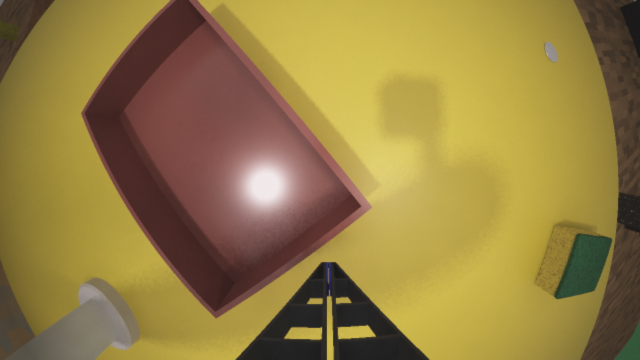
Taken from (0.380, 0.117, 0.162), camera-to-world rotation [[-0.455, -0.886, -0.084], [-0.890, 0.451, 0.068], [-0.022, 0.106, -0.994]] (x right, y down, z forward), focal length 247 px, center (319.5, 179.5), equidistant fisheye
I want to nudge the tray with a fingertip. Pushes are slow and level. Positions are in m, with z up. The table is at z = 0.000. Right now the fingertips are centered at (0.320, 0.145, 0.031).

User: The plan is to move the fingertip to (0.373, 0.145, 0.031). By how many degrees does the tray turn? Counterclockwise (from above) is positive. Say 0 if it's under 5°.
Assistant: 9
